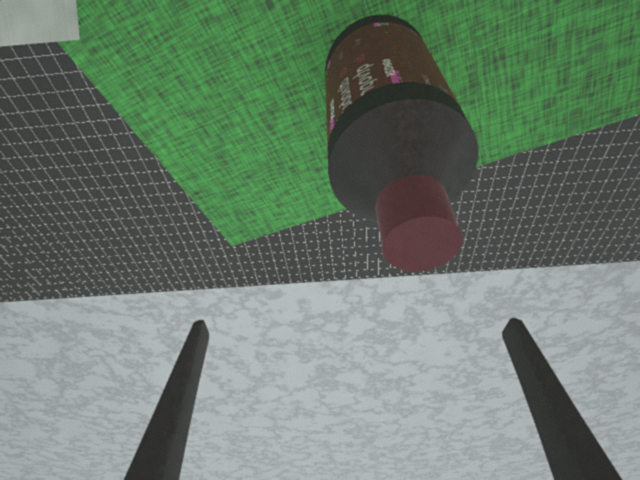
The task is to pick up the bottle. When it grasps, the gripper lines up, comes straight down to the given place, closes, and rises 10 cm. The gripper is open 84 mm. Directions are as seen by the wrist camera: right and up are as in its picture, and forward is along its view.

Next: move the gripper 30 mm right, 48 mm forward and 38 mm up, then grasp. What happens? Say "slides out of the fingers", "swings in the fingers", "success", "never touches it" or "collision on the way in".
success

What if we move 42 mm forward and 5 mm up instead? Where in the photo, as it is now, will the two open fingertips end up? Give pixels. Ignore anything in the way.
(238, 290) and (454, 289)

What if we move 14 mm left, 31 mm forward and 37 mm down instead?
(193, 409) and (425, 408)

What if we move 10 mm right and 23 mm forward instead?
(255, 312) and (502, 310)
